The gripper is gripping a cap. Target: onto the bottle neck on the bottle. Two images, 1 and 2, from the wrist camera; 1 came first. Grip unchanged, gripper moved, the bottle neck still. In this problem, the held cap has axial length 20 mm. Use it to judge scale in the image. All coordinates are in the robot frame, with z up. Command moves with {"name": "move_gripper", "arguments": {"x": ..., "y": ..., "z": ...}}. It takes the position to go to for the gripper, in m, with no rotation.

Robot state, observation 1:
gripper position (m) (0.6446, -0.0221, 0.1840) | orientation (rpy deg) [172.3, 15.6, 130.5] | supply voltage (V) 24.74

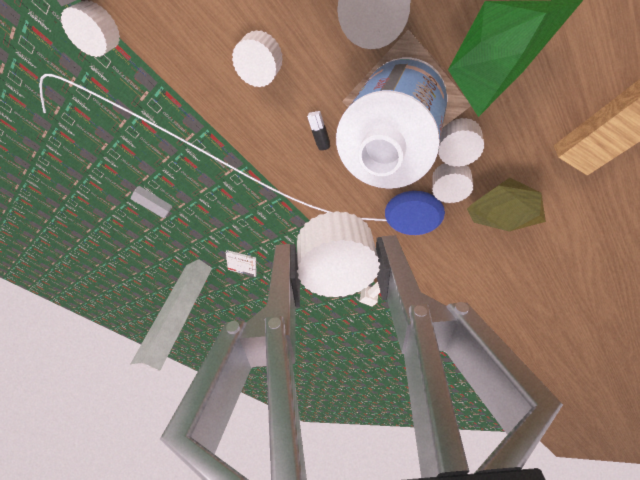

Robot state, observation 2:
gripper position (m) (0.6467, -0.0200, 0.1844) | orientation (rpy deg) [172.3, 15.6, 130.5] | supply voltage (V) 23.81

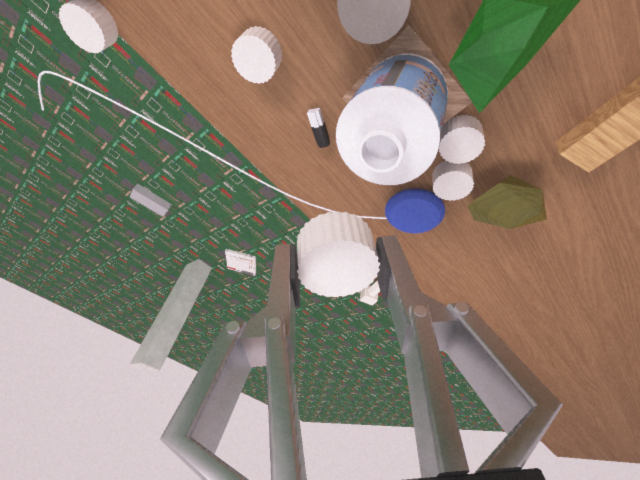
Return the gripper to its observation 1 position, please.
{"name": "move_gripper", "arguments": {"x": 0.6446, "y": -0.0221, "z": 0.1840}}
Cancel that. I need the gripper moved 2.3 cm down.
{"name": "move_gripper", "arguments": {"x": 0.6467, "y": -0.0200, "z": 0.1614}}
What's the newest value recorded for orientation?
[172.3, 15.6, 130.5]
